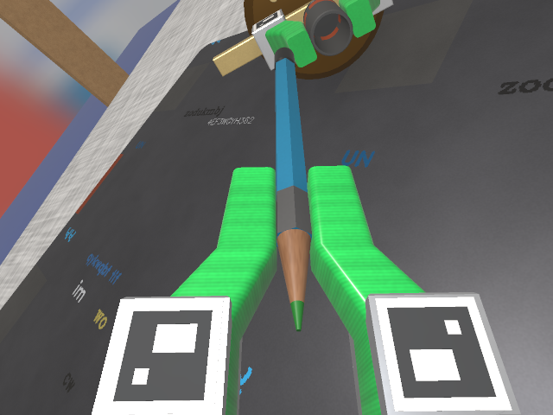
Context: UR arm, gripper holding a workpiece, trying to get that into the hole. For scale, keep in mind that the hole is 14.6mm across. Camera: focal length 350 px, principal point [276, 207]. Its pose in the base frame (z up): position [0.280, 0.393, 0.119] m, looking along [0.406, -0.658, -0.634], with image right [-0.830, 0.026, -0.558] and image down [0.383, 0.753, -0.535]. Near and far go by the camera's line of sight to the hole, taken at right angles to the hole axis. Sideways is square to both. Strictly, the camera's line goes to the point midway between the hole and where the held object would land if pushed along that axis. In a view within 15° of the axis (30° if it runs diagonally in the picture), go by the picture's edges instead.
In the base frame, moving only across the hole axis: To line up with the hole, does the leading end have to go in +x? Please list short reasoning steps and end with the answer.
Move right ≈ 20.4 mm, along [-0.98, -0.08, -0.16]
Move away from the camera ≈ 2.2 mm, along [0.14, 0.15, -0.98]
x: 20.4 × -0.98 + 2.2 × 0.14 = -19.7 mm
=> No
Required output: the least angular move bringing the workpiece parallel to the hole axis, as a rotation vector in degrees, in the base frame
[3, 0, 4]
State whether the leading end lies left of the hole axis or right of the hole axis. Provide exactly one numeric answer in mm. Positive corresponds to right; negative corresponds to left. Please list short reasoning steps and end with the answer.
Leading end at [284, 56], hole at [331, 33]
Gap along the axis ≈ 5.9 mm
Pushed straight in, it lands at [283, 52]
Its miss has a component of 52.2 px left
Scale that way ≈ 2.56 px/mm
Offset = 52.2 / 2.56 = 20.4 mm
=> -20.4
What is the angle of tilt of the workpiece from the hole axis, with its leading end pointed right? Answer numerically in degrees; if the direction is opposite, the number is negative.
4
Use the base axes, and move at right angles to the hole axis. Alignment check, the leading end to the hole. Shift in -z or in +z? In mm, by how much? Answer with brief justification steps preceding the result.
Move right ≈ 20.4 mm, along [-0.98, -0.08, -0.16]
Move away from the camera ≈ 2.2 mm, along [0.14, 0.15, -0.98]
z: 20.4 × -0.16 + 2.2 × -0.98 = -5.4 mm
=> -z, 5.4 mm
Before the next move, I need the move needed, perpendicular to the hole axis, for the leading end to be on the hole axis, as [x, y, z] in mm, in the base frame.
[-19.7, -1.3, -5.3]
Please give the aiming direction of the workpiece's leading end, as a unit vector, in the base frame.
[0.03, -1.00, -0.08]
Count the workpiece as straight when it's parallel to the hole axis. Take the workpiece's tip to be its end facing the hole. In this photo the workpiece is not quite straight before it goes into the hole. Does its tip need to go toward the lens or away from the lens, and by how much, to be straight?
Away from the lens, 4°
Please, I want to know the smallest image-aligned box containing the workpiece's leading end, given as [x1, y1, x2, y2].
[276, 49, 291, 64]
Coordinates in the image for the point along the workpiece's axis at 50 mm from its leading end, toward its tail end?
[287, 122]
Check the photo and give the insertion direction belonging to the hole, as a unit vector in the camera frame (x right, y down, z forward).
[-0.04, -0.63, 0.78]
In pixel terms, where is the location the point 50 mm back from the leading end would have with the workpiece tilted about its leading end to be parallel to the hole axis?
[293, 108]
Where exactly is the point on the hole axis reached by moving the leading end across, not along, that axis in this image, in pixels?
[334, 37]
